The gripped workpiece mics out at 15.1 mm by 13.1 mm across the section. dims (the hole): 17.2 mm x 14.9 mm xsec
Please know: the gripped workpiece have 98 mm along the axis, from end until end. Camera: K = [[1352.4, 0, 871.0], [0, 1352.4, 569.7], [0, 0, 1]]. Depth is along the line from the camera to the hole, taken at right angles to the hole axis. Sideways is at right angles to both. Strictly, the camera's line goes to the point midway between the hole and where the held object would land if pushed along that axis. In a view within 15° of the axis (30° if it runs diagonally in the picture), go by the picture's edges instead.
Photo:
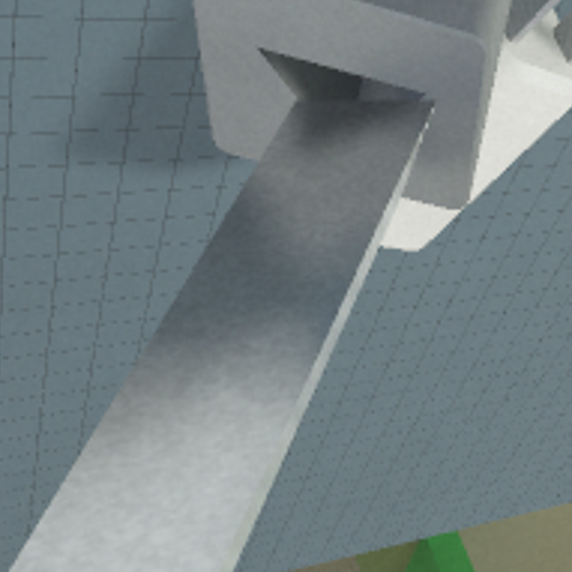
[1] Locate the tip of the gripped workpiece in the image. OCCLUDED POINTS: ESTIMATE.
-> (378, 134)
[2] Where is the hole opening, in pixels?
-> (343, 100)
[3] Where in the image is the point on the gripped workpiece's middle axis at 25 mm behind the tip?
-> (313, 262)
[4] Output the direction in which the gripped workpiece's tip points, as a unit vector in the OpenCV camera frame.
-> [0.00, -0.72, 0.69]
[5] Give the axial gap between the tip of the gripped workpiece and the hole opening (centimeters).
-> 0.2
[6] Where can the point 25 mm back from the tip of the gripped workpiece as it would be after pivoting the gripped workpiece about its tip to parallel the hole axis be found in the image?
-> (330, 328)
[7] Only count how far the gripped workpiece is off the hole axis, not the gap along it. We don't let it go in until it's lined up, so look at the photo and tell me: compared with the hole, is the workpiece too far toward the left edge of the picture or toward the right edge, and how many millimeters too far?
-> Toward the right edge, 4 mm
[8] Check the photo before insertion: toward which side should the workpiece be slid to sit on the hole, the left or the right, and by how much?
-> The left, 4 mm
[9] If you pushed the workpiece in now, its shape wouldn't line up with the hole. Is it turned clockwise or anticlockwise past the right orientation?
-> It's turned anticlockwise past it.
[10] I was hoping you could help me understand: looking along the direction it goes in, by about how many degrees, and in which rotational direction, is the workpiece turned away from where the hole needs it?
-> 20.8° counterclockwise
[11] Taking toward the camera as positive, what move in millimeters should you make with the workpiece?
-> 1 mm
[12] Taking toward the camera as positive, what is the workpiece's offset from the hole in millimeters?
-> -1 mm
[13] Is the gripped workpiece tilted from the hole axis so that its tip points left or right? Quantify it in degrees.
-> 7.0° right
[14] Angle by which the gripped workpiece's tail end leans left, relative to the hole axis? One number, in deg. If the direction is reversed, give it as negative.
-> 7.0
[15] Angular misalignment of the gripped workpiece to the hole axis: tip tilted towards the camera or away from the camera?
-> Away
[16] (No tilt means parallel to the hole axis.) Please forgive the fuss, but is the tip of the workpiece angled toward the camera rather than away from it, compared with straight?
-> No
